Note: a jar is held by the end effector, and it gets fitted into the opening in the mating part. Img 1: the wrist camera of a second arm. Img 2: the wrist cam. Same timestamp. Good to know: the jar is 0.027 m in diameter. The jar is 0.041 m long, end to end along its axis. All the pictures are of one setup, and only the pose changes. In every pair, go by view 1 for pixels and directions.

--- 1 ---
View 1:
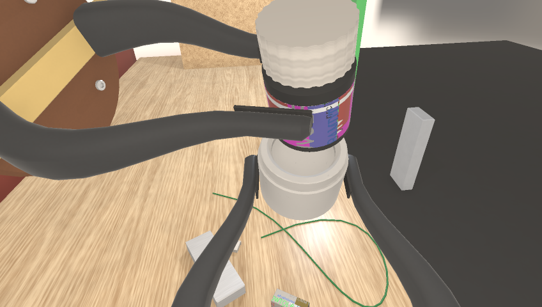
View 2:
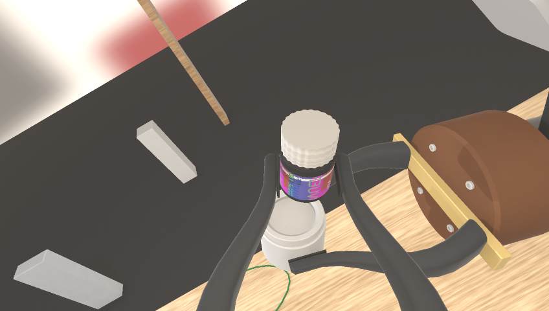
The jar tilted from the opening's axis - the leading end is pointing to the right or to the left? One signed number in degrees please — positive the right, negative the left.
6

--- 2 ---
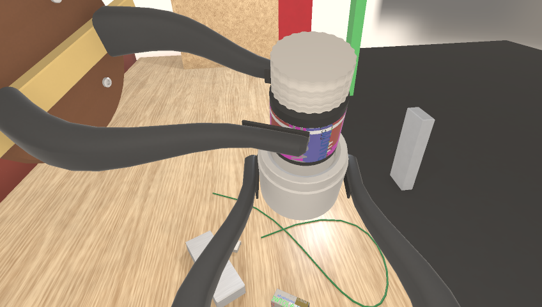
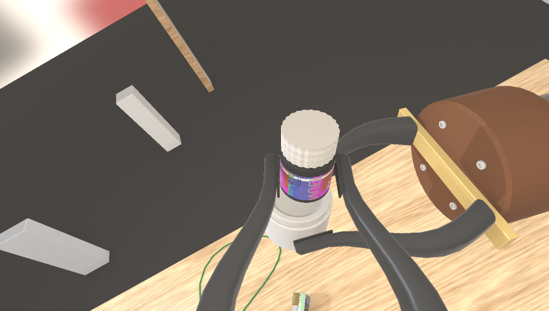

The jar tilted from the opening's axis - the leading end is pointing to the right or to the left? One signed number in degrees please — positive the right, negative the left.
0

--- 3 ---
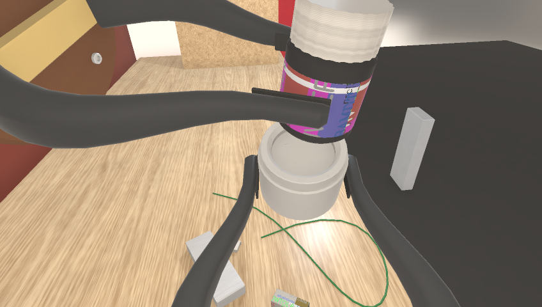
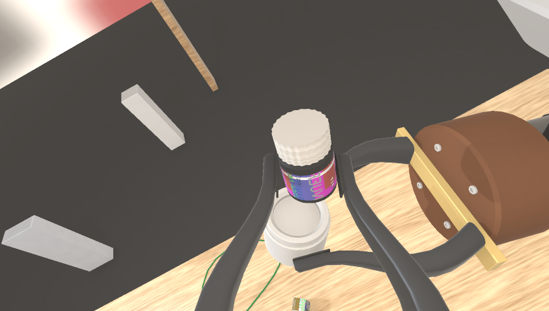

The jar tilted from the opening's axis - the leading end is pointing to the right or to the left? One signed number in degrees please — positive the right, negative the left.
-5
